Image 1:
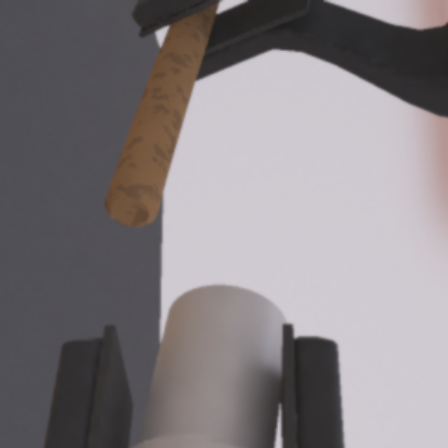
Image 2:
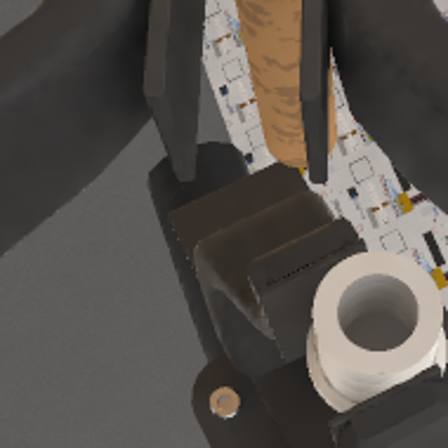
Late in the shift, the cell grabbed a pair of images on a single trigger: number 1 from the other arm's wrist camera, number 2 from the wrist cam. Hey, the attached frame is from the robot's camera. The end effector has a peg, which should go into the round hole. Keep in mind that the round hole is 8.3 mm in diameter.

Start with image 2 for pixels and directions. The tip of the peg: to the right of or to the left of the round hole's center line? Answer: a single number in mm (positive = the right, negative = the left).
-6.4

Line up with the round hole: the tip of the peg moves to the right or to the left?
Right

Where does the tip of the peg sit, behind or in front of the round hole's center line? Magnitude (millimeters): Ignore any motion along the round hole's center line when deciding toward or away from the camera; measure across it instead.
Behind, 13.1 mm

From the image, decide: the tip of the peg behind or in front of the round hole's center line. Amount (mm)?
Behind, 13.1 mm

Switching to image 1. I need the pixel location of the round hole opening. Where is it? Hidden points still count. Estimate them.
(227, 326)

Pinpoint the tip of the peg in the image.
(129, 211)

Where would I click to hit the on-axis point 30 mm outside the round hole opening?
(259, 156)

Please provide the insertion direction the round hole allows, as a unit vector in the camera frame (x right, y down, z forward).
[-0.10, 0.83, -0.55]

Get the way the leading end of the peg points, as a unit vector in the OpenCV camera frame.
[-0.09, 0.83, -0.55]

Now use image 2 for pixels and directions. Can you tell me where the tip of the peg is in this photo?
(301, 137)

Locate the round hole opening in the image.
(378, 312)

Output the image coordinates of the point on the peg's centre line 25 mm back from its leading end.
(283, 16)

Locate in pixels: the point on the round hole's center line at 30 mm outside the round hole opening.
(381, 227)

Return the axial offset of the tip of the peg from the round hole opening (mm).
17.2 mm

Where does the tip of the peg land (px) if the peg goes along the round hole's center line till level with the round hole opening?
(308, 195)

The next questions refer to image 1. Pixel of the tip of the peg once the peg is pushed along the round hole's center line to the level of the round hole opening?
(96, 315)

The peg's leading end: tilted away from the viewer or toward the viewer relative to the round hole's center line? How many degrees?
0°
